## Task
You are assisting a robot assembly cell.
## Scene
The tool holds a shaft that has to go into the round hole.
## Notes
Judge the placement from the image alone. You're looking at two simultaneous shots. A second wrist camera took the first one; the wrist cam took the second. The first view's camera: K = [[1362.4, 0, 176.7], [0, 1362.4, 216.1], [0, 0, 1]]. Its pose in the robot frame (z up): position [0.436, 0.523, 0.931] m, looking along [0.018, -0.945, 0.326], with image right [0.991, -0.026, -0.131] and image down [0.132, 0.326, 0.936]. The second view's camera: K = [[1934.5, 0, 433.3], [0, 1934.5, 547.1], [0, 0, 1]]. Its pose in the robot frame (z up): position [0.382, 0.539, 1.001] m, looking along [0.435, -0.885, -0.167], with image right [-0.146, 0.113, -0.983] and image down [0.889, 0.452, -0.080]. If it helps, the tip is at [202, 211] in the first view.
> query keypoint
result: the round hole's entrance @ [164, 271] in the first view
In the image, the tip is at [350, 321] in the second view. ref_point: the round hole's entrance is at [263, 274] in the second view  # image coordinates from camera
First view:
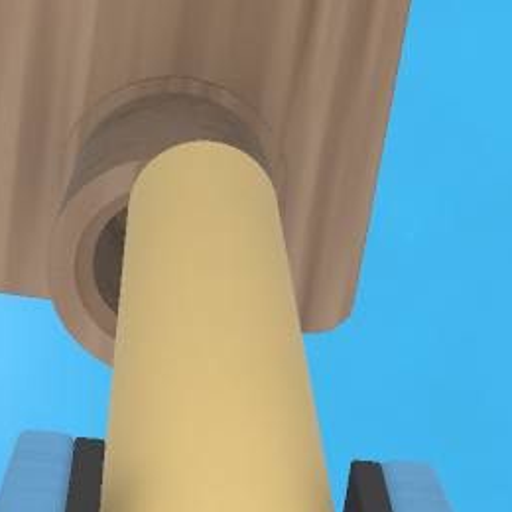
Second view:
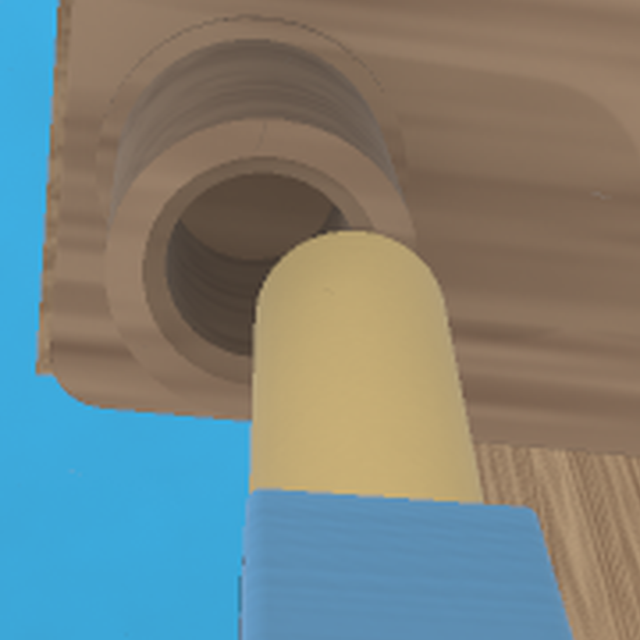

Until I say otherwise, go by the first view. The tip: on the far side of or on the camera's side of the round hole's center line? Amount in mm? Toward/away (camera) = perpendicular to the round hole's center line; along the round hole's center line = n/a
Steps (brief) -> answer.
The first view: tip at [202, 211], round hole at [164, 271]
The second view: tip at [350, 321], round hole at [263, 274]
Let g be the gap along the axis, d the offset away from the first view's camera, and s the offset to the right in the first view
s ≈ 4.0 mm
In the first view it looks -7.3 mm out along the axis: 0.37 g + 0.93 d - 0.03 s = -7.3
In the second view it looks 7.3 mm across the axis (right is positive): -0.99 d - 0.14 s = 7.3
Solving: g = 0.6 mm, d = -7.9 mm
Answer: camera's side, 7.9 mm
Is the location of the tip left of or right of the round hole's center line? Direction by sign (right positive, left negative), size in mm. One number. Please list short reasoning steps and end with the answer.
Tip at [202, 211], round hole at [164, 271]
Gap along the axis ≈ 0.6 mm
Pushed straight in, it lands at [202, 210]
Its miss has a component of 34.3 px right
Scale that way ≈ 8.57 px/mm
Offset = 34.3 / 8.57 = 4.0 mm
Answer: +4.0
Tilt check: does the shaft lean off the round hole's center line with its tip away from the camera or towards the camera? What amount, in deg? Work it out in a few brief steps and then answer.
If it were straight, the shaft would be seen about 19° from end-on
It's seen about 21° from end-on
Its back end leans 21 - 19 = 2° away from the camera, so its tip points towards the camera
Answer: towards, 2°
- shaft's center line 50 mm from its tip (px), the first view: [212, 436]
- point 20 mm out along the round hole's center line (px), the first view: [158, 342]
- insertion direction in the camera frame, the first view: [0.03, -0.33, 0.95]
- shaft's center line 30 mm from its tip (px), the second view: [362, 467]
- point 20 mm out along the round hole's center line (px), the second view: [272, 356]
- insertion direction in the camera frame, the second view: [-0.11, -0.45, 0.88]
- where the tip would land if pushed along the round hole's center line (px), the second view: [350, 319]
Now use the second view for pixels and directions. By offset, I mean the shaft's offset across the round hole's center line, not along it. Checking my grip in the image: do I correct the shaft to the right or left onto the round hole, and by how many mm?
Left, 7.0 mm
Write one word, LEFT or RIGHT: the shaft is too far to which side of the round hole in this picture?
RIGHT
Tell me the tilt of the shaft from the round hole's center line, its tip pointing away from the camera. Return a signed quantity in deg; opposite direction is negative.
-1
